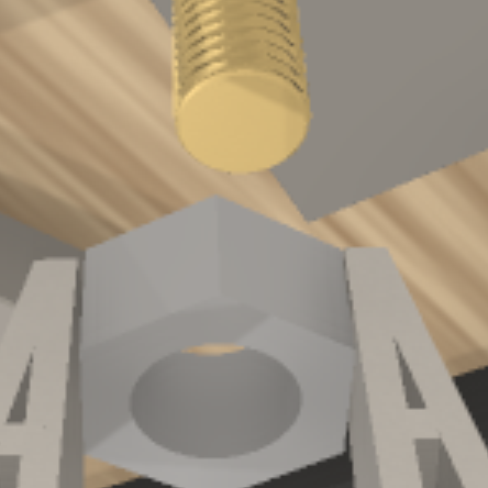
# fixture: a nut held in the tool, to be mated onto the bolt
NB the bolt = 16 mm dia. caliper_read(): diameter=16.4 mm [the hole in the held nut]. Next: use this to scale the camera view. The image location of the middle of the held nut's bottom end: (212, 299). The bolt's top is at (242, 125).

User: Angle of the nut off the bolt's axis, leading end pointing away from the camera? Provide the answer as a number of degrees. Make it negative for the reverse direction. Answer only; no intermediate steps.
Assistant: 0

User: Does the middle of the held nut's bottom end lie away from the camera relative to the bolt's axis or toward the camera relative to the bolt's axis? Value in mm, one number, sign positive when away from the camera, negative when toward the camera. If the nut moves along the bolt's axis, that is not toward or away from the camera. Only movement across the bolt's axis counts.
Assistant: 3

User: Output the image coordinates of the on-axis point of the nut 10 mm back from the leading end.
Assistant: (215, 374)

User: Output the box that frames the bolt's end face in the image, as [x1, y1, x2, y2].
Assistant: [179, 75, 305, 172]

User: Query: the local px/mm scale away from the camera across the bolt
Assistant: 6.7

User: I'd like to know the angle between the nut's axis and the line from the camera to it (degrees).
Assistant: 46°

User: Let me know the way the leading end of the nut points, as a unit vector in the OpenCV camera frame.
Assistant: [-0.03, -0.59, 0.81]

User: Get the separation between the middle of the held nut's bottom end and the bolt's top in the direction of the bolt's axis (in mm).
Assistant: 24 mm

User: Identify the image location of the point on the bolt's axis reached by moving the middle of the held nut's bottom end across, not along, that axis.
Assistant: (252, 273)

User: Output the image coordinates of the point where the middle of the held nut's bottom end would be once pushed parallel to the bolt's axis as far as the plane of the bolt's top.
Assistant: (207, 149)
